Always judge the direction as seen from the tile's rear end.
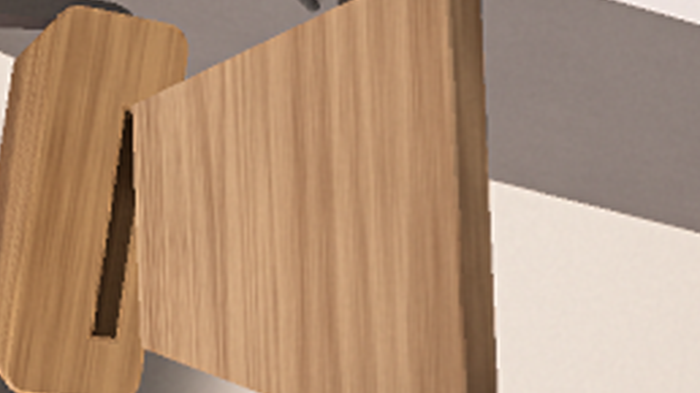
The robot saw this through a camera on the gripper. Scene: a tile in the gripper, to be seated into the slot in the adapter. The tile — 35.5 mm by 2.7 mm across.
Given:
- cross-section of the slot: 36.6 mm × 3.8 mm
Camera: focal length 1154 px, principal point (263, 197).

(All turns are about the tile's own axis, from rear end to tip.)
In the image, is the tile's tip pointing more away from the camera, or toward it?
Away

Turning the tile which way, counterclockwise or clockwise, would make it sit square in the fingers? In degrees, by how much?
4° clockwise

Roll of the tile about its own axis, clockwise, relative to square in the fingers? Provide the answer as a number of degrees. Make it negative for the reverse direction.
-4
